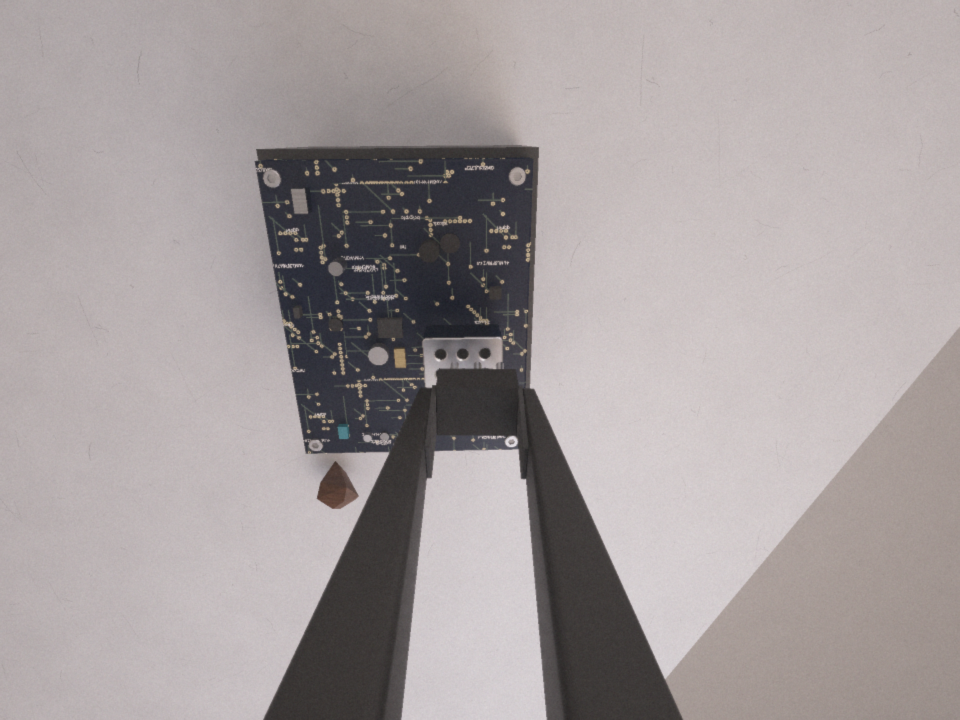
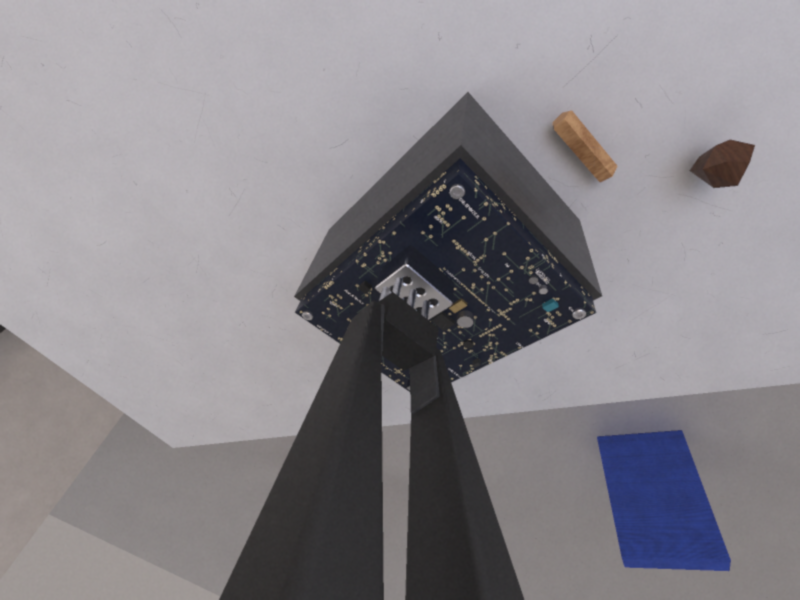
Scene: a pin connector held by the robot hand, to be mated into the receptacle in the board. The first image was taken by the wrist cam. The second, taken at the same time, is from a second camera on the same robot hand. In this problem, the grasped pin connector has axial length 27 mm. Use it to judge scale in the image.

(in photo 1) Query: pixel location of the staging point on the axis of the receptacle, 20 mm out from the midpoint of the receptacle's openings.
[462, 389]

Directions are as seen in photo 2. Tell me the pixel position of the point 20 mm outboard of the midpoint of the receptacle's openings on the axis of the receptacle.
[407, 329]

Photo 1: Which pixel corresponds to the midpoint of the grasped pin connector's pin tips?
[477, 376]

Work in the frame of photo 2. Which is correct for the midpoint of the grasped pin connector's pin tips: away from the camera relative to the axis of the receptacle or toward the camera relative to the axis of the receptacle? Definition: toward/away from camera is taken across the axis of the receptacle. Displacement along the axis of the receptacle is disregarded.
toward

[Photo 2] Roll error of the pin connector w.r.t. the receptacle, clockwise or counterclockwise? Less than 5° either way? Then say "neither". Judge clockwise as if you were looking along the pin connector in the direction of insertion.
neither

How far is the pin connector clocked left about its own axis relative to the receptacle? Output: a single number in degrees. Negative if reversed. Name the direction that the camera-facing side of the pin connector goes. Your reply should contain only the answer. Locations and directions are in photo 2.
-1

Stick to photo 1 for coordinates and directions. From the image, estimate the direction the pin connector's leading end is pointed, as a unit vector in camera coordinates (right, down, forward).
[0.00, -0.37, 0.93]

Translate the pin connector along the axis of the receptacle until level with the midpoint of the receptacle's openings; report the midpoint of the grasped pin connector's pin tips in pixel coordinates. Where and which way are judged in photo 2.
[408, 287]

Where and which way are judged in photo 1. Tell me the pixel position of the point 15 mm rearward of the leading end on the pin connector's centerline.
[477, 394]

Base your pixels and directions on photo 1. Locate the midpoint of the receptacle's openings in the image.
[463, 364]

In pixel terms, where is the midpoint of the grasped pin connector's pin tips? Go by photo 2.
[406, 296]

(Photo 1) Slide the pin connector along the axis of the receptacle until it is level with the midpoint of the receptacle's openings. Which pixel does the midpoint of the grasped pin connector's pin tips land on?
[477, 369]

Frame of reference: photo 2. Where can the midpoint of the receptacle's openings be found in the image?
[413, 296]

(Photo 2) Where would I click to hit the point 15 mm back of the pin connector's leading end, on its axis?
[400, 322]

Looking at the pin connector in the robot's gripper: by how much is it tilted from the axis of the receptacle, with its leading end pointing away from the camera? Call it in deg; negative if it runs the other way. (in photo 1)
+2

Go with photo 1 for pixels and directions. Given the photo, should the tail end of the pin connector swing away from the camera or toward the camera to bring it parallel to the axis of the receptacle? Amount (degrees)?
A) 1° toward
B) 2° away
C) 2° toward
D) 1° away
B
